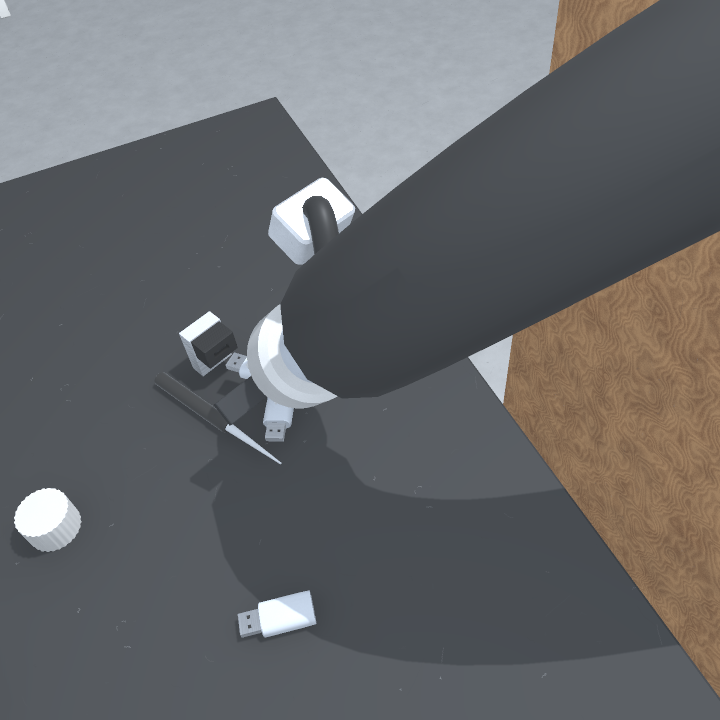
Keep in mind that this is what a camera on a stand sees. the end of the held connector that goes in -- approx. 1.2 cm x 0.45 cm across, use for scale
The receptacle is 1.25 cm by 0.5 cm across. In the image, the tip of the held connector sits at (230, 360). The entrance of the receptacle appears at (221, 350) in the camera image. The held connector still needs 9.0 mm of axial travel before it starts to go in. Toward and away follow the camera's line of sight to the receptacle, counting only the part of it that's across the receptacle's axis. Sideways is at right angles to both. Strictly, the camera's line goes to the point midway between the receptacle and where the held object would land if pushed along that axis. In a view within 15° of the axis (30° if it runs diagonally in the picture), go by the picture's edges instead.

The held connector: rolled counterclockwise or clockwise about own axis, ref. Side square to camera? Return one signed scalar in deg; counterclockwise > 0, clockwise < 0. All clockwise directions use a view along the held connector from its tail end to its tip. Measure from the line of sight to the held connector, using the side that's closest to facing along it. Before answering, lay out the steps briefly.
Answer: Across its tip, its midline runs from (225, 366) to (234, 354)
Square to the camera, that would run from (227, 369) to (232, 352)
So it's rolled about 34° clockwise
So: -34
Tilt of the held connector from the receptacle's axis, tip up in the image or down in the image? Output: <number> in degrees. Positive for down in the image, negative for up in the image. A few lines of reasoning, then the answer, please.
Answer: Tip at (230, 360)
10 mm back along its center line: (243, 364)
If it were straight, that would be at (239, 368)
The difference has a component of 5.1 px up in the image
At about 1.49 px/mm, that's 5.1 / 1.49 = 3.4 mm
Its tail end leans asin(3.4 / 10) = 20° that way, so its tip points down in the image
So: 20
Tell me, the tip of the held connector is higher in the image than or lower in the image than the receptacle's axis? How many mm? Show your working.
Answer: Tip at (230, 360), receptacle at (221, 350)
Gap along the axis ≈ 9.0 mm
Pushed straight in, it lands at (222, 353)
Its miss has a component of 2.4 px down in the image
Scale that way ≈ 1.47 px/mm
Offset = 2.4 / 1.47 = 1.6 mm
So: lower, 1.6 mm
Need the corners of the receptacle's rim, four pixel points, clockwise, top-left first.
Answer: (213, 353), (228, 342), (229, 347), (215, 358)
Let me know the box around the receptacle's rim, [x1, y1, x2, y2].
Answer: [213, 342, 229, 358]
